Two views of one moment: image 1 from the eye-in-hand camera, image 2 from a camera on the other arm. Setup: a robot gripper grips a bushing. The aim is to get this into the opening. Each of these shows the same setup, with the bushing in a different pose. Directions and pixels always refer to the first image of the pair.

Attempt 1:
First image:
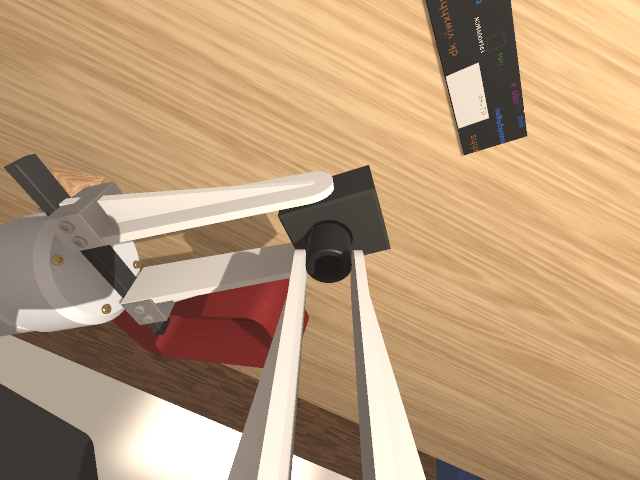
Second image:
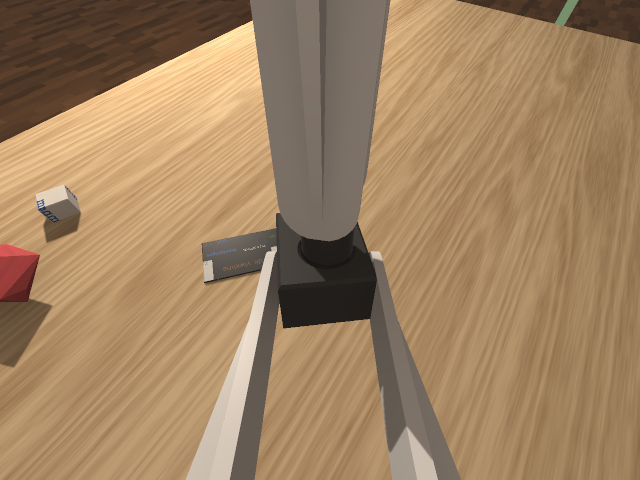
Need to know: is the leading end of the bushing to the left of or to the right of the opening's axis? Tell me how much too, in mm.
right, 0.1 mm

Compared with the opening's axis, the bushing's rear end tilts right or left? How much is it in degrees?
0 degrees

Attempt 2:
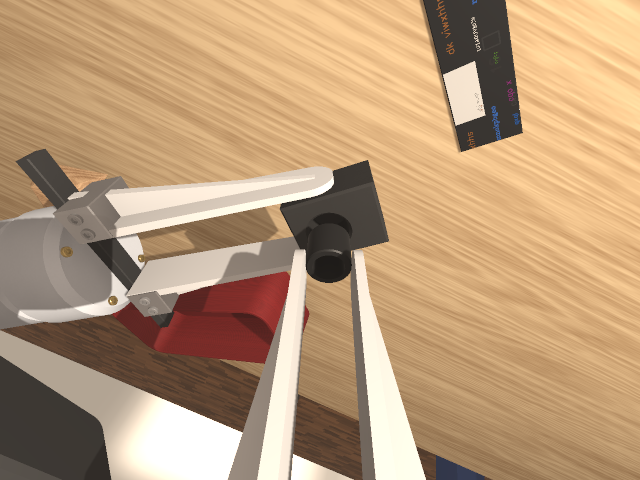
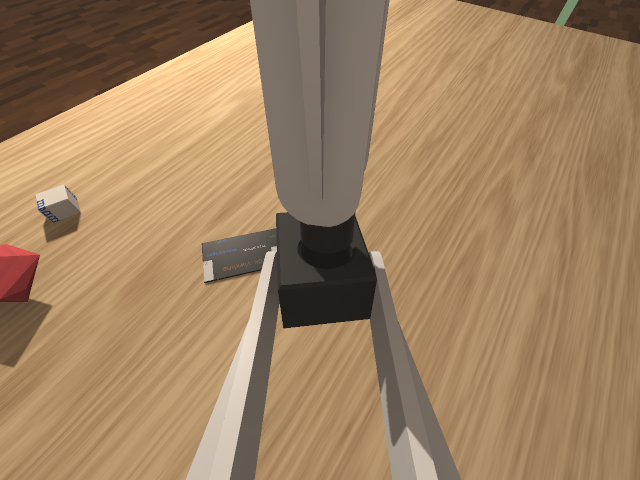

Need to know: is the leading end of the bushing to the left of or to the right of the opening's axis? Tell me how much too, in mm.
0.0 mm

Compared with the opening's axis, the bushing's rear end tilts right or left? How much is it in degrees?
0 degrees

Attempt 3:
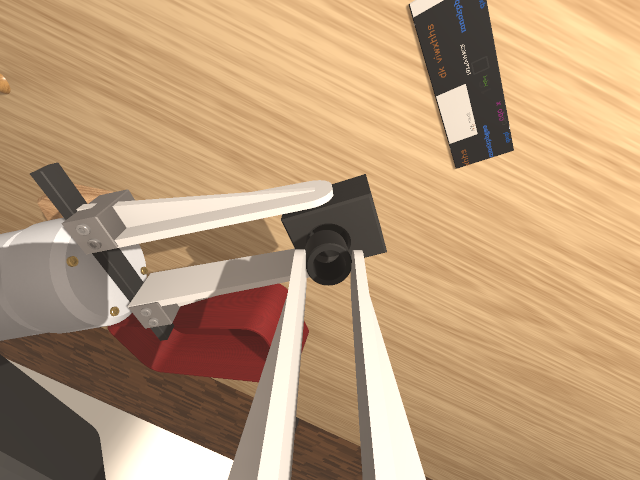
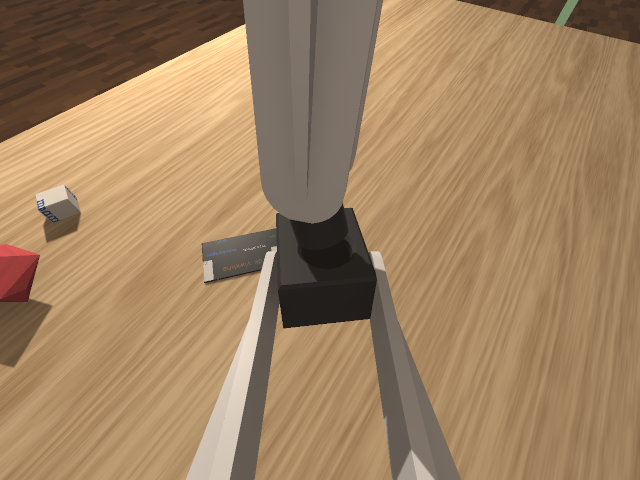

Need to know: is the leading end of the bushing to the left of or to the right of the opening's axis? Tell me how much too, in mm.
left, 1.1 mm

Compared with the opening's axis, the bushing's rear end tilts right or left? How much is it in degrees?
right, 5 degrees

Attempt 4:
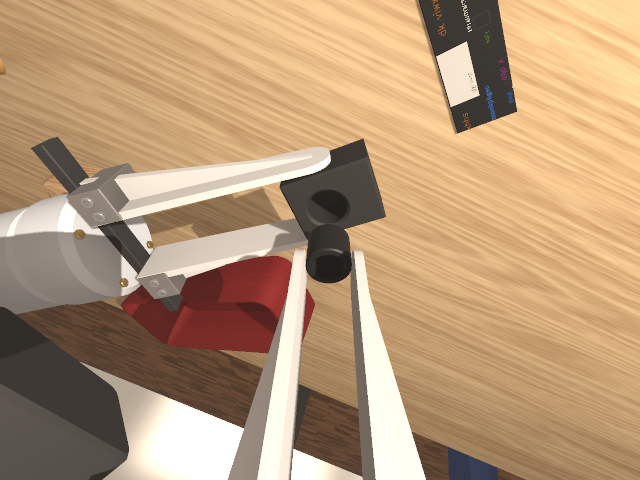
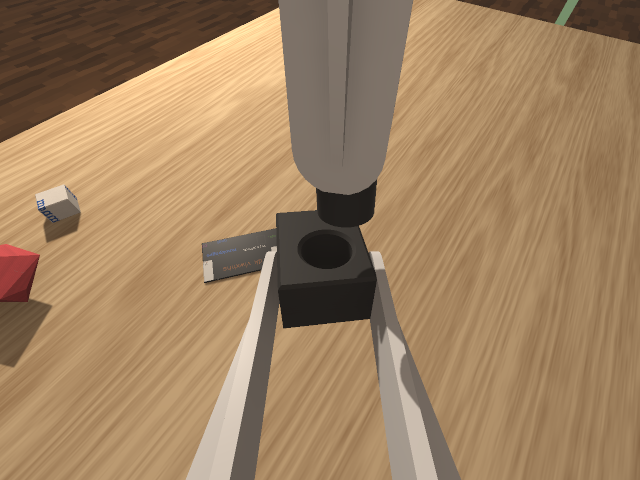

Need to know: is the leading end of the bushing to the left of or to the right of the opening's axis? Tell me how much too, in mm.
right, 0.8 mm

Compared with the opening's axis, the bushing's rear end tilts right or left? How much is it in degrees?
0 degrees
